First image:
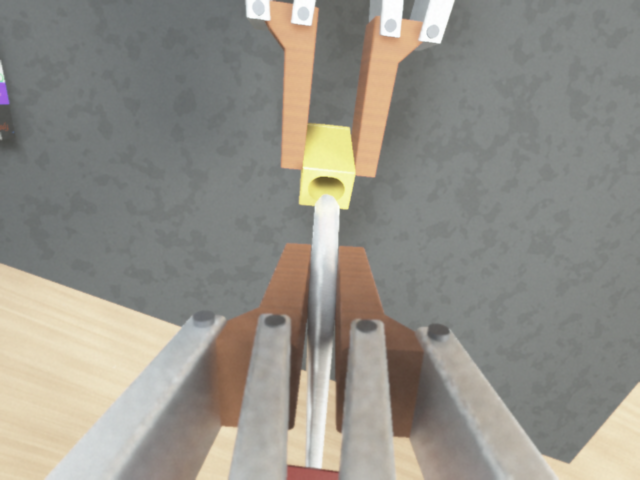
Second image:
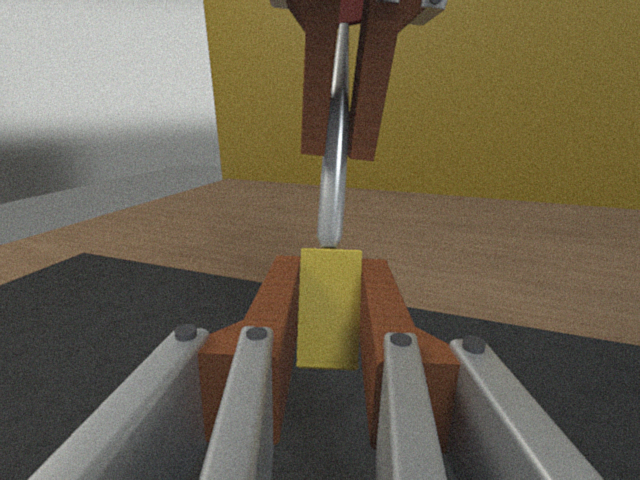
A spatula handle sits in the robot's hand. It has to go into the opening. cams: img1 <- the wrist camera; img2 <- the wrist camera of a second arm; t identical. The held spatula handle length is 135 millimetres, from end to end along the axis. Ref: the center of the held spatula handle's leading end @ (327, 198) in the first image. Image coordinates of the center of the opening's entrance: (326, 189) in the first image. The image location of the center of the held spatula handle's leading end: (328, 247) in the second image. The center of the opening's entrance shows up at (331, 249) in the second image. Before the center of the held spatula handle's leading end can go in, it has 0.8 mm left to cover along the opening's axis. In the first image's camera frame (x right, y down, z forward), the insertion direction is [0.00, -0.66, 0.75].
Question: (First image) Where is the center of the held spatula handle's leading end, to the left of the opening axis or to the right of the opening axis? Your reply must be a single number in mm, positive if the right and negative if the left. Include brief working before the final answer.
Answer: Leading end at (327, 198), opening at (326, 189)
Gap along the axis ≈ 0.8 mm
Pushed straight in, it lands at (327, 197)
Its miss has a component of 0.9 px to the right
Scale that way ≈ 2.51 px/mm
Offset = 0.9 / 2.51 = 0.4 mm
So: 0.4
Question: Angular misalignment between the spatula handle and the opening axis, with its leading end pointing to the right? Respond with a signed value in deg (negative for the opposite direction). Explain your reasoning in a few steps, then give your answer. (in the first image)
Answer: Leading end at (327, 198)
50 mm back along its center line: (321, 311)
If it were straight, that would be at (330, 294)
The difference has a component of 9.9 px to the left
At about 3.17 px/mm, that's 9.9 / 3.17 = 3.1 mm
Its back end leans asin(3.1 / 50) = 4° that way, so its leading end points to the right
So: 4
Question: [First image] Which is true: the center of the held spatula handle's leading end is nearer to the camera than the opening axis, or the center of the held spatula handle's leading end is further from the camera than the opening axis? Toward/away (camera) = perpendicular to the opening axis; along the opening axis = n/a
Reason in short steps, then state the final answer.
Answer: The first image: leading end at (327, 198), opening at (326, 189)
The second image: leading end at (328, 247), opening at (331, 249)
Let g be the gap along the axis, d the offset away from the first image's camera, and s the offset to the right in the first image
s ≈ 0.4 mm
In the first image it looks 3.7 mm out along the axis: 0.57 g + 0.82 d = 3.7
In the second image it looks 0.7 mm out along the axis: 1.0 g - 0.02 d = 0.7
Solving: g = 0.8 mm, d = 4.0 mm
So: further
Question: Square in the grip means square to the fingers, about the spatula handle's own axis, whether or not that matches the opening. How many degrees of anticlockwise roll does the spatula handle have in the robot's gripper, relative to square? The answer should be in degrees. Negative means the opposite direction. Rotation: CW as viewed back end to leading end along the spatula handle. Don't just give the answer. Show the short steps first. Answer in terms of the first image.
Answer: Across its leading end, its midline runs from (321, 196) to (333, 201)
Square in the fingers, that would run from (320, 198) to (334, 199)
So it's rolled about 23° clockwise
So: -23
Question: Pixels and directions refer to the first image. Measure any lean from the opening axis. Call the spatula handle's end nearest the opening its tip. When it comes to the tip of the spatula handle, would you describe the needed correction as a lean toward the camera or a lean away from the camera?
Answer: Away
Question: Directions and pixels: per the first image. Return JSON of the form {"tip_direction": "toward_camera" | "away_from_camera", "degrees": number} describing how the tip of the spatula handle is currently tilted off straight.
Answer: {"tip_direction": "toward_camera", "degrees": 11}
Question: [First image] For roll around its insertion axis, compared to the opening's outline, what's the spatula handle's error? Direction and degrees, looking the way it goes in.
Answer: Clockwise 18°
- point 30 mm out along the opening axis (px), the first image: (327, 240)
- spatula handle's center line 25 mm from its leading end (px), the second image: (333, 182)
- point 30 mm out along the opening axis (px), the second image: (334, 164)
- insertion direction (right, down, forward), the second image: [-0.04, 1.00, -0.05]
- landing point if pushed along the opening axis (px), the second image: (328, 250)
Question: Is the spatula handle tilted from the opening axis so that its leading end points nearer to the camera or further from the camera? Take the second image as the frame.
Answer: nearer
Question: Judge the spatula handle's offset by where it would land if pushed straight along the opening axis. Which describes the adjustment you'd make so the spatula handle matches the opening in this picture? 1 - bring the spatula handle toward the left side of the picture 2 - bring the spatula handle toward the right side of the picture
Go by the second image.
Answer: 2
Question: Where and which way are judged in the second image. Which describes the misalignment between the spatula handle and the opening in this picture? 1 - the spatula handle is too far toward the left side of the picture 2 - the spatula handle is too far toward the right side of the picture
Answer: 1
